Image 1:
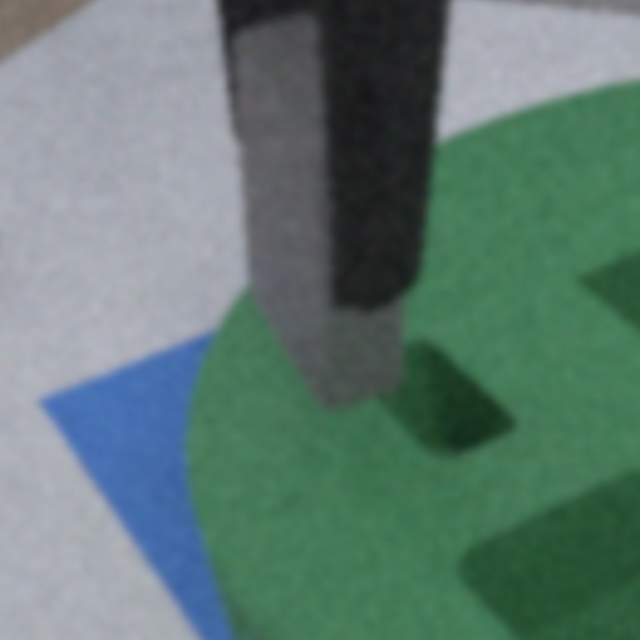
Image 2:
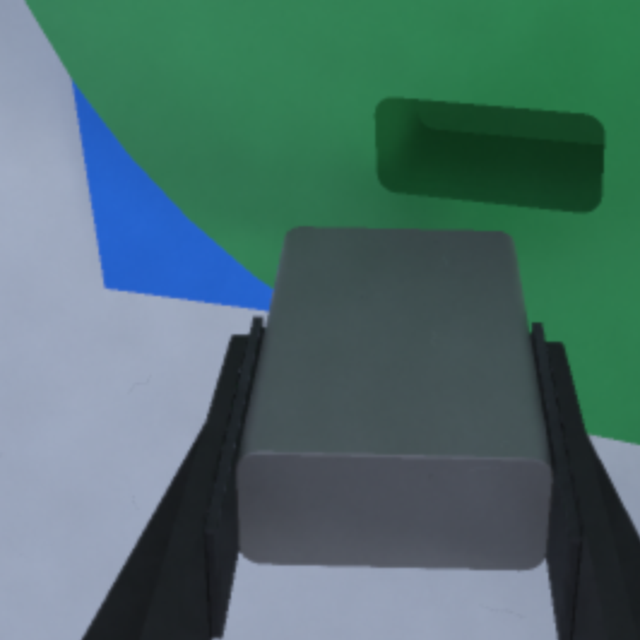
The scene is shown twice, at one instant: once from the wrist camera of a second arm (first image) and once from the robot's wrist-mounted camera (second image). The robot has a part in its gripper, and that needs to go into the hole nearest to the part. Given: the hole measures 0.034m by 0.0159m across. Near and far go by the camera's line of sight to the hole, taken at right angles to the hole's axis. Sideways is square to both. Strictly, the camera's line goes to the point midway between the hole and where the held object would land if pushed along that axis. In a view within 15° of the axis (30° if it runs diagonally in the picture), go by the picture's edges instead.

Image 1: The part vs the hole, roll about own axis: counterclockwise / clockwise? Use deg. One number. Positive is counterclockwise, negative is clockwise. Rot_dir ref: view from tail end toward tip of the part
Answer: -2
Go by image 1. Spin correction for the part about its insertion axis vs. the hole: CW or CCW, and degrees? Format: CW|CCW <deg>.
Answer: CCW 2
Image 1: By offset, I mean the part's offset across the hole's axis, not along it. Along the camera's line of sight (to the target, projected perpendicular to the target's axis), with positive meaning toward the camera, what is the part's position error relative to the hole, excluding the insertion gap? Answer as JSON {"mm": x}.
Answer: {"mm": -4.2}
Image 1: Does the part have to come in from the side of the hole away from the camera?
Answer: Yes
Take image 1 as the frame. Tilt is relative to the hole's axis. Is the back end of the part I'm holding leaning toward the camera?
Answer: Yes.
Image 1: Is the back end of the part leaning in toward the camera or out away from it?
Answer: toward
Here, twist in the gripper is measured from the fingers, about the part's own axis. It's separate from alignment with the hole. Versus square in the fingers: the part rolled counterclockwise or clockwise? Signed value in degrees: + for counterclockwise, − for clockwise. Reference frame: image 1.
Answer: 0
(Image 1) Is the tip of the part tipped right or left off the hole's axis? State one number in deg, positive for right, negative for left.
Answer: -8
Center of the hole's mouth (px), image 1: x=433, y=396
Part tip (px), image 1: x=323, y=334
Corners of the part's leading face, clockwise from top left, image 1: x=243, y=284, x=322, y=259, x=407, y=386, x=325, y=415
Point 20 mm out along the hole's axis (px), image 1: x=417, y=298
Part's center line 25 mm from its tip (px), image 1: x=322, y=223
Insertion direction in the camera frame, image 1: [0.10, 0.77, 0.62]
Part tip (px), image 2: x=398, y=274
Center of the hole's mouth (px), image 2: x=486, y=155
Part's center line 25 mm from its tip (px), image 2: x=396, y=372
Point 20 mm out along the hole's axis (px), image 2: x=454, y=219
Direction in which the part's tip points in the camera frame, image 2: [0.02, -0.40, 0.92]
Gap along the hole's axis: 13.7 mm
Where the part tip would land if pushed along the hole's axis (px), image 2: x=423, y=228
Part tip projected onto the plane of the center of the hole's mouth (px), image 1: x=337, y=399
